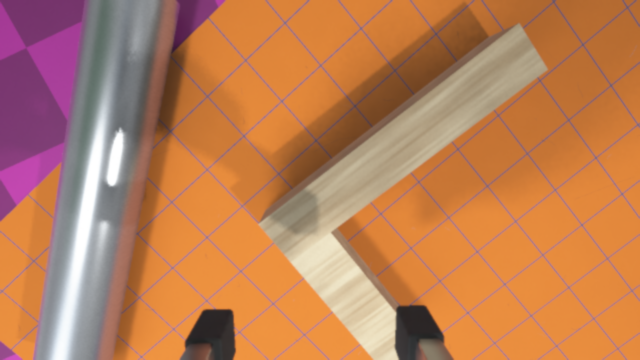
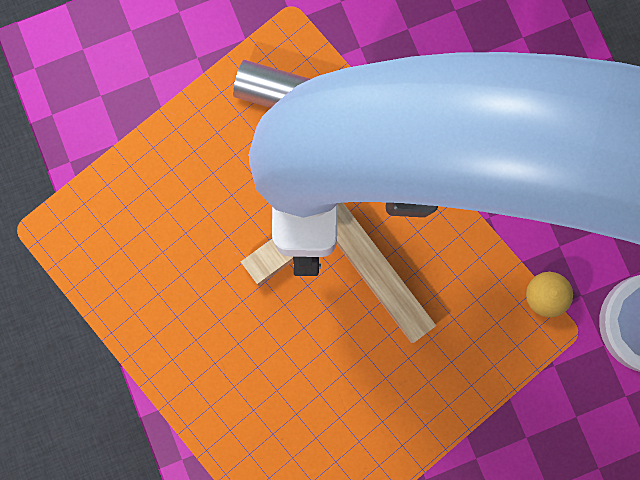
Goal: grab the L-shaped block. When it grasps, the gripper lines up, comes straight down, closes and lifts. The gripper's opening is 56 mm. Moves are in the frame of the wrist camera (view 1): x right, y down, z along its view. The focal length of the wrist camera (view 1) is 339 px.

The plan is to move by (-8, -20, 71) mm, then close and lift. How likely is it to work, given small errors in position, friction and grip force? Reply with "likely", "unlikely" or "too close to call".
too close to call
